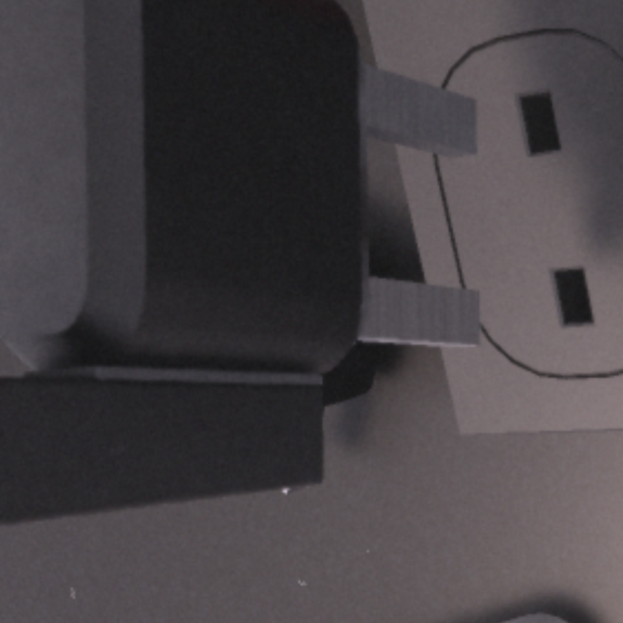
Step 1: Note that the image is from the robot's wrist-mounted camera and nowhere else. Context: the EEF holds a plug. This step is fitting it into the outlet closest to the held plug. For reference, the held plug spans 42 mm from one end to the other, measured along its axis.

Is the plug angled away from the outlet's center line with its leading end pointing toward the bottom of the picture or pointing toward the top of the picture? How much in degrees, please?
Down, 14°
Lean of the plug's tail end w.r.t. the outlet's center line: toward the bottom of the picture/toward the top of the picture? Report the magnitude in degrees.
Up, 14°
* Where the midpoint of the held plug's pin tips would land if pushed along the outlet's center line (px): [550, 215]
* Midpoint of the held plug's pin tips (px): [469, 224]
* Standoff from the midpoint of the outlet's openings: 14.2 mm
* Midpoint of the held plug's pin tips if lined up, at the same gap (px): [474, 220]
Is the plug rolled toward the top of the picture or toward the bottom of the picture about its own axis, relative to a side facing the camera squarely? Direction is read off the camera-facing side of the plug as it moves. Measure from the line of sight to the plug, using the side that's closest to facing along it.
Up
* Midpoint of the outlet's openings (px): [555, 211]
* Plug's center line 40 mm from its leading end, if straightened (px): [112, 265]
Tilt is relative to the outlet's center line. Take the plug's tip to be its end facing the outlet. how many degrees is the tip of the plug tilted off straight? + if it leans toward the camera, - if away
+6°
